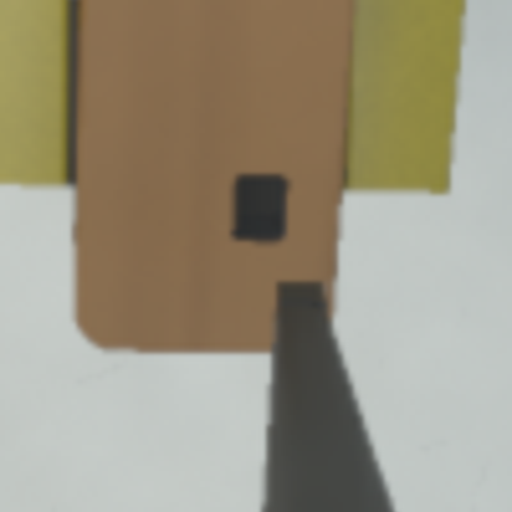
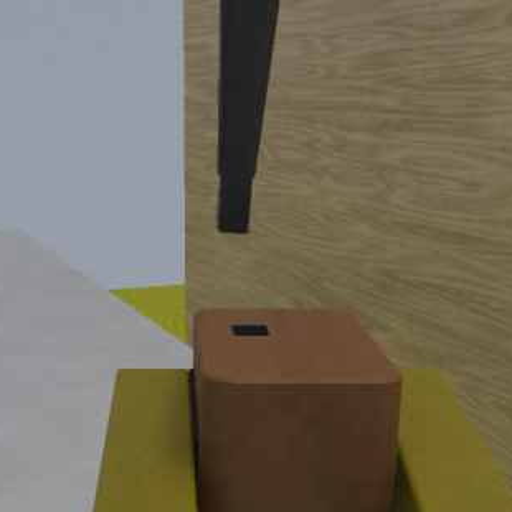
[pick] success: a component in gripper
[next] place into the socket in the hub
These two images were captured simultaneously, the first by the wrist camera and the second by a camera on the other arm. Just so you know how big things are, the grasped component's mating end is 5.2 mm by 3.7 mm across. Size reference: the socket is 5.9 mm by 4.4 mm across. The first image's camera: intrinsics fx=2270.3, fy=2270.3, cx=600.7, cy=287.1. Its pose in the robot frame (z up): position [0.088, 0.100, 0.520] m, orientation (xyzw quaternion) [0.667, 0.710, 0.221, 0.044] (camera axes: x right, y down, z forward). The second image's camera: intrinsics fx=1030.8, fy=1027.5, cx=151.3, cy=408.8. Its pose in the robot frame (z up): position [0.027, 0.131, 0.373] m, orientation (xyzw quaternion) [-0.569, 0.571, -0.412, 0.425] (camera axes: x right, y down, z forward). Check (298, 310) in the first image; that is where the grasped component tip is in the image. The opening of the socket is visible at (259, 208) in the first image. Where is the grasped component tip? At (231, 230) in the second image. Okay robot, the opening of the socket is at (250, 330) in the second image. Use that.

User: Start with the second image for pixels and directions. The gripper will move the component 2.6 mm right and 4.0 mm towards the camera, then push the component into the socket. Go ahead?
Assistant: Not yet. Tilt the component's tail end 3 deg left, pivoting on its tip. Then make that move, and guide it straight in.
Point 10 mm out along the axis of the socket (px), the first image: (270, 251)
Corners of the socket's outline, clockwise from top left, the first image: (234, 173), (288, 175), (284, 242), (231, 241)
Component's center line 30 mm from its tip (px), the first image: (319, 481)
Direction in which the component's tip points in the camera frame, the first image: [-0.17, -0.37, 0.92]
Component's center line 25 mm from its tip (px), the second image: (248, 16)
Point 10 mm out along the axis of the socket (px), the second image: (252, 249)
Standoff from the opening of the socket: 11.7 mm
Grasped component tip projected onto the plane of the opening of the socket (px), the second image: (229, 322)
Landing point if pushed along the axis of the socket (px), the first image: (285, 256)
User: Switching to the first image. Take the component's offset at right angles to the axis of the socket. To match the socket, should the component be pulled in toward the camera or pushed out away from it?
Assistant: Pulled in
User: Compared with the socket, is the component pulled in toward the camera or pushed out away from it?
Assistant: Pushed out
